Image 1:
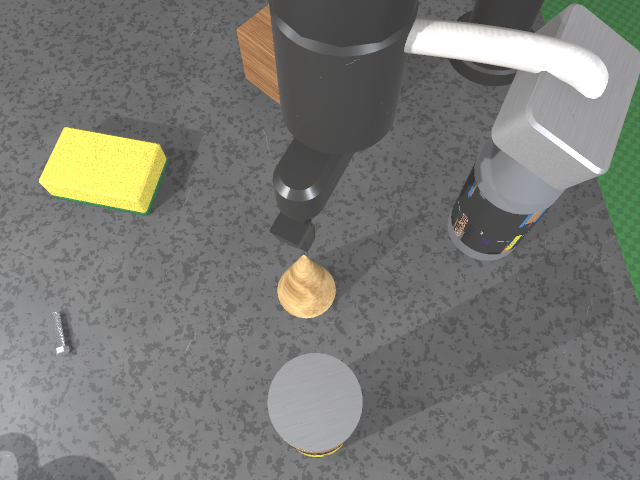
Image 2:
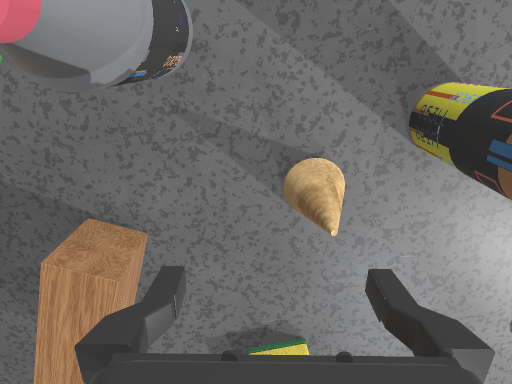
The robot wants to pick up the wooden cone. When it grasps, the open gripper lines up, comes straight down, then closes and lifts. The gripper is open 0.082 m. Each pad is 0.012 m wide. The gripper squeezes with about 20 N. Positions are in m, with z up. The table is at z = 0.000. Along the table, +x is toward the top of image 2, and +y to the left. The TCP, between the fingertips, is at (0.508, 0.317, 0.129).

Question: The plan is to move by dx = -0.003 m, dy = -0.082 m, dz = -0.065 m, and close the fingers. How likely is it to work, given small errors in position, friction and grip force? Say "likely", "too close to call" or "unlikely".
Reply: unlikely

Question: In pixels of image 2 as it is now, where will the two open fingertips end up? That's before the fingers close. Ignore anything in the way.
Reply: (334, 219) and (462, 221)

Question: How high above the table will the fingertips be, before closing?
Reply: 0.064 m
